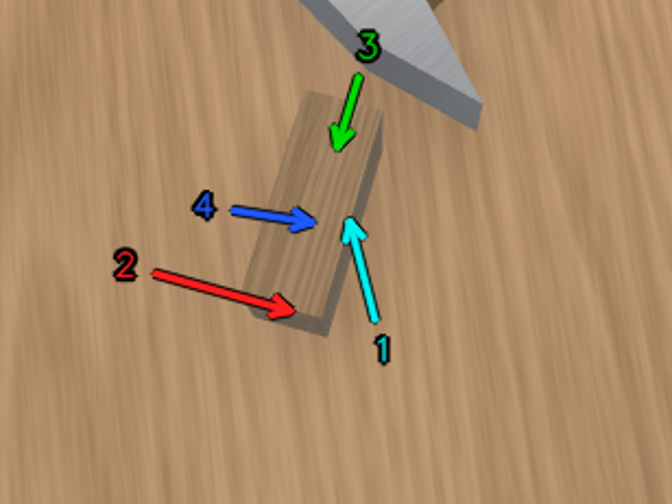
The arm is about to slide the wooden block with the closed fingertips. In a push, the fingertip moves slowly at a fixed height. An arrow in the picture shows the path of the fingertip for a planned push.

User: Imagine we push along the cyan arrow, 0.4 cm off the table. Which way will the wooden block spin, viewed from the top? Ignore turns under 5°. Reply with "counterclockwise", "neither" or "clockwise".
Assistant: counterclockwise

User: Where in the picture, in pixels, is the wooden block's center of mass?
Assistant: (316, 217)

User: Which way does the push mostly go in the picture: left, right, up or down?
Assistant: up

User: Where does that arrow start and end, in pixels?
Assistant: From (375, 319) to (349, 221)
